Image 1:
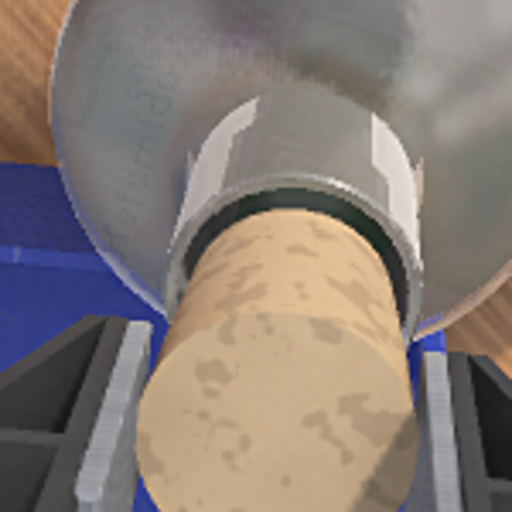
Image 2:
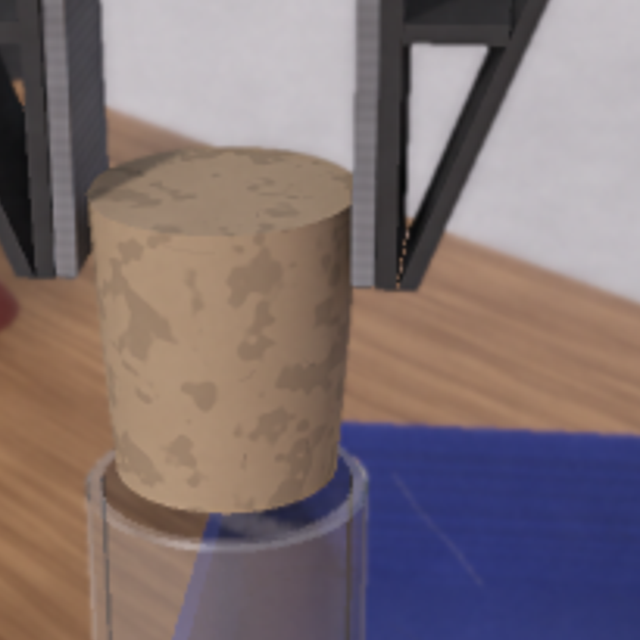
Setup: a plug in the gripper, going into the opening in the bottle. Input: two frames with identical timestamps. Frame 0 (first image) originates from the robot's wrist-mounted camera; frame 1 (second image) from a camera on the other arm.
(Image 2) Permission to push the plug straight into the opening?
Yes. It's lined up and straight, so guide it straight in.
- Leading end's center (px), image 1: (290, 305)
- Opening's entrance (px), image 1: (292, 296)
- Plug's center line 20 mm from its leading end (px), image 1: (279, 415)
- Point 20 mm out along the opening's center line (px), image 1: (280, 405)
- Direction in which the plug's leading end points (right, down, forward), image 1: [0.03, -0.25, 0.97]
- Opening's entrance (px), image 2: (225, 478)
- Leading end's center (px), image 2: (226, 461)
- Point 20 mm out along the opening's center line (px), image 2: (223, 256)
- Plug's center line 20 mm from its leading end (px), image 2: (223, 237)
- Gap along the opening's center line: 1.6 mm
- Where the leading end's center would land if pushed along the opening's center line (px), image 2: (226, 478)
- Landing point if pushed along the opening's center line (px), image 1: (291, 297)
